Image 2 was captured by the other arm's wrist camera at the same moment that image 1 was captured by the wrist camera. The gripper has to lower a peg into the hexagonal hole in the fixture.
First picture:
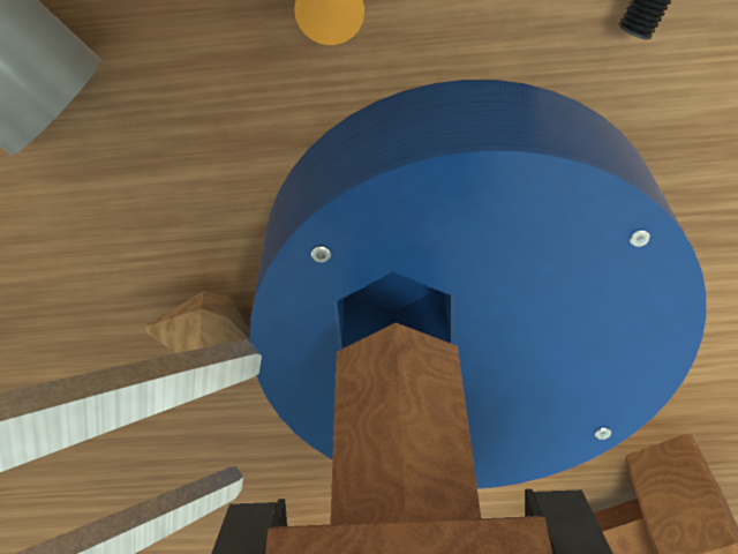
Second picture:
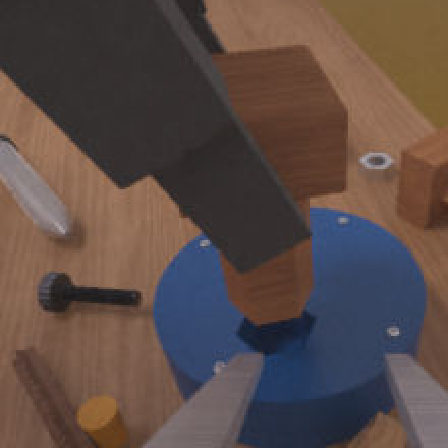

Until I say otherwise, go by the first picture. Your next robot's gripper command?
It's lined up and straight, so push it straight in.
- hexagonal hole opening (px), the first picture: [395, 325]
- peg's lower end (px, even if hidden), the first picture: [398, 371]
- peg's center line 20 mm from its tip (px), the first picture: [401, 441]
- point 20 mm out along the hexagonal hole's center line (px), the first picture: [398, 385]
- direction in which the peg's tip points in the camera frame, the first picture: [-0.01, -0.62, 0.78]
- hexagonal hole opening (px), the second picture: [276, 324]
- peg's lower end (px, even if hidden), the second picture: [272, 295]
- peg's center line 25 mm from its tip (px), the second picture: [265, 241]
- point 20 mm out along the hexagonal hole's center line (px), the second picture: [271, 287]
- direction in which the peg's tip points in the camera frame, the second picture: [0.02, 0.71, 0.71]
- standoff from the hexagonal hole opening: 15.7 mm
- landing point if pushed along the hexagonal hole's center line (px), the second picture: [276, 324]
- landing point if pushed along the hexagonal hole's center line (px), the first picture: [395, 325]
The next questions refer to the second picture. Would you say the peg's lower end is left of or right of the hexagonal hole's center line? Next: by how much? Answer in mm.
0.0 mm
